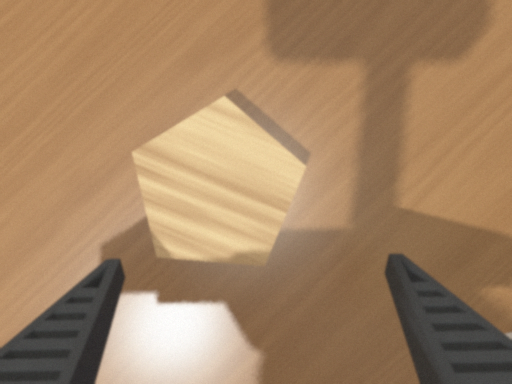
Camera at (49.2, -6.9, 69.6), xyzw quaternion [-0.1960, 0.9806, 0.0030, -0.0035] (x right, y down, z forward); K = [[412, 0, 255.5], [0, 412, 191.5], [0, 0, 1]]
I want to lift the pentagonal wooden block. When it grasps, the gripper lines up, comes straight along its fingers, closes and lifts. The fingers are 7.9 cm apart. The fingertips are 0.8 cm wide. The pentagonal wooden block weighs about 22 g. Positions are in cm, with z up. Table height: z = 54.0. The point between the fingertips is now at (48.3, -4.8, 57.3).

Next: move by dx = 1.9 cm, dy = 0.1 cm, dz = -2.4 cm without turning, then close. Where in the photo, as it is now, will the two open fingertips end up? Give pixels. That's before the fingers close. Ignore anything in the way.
(94, 237) and (315, 234)

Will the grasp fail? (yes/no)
no
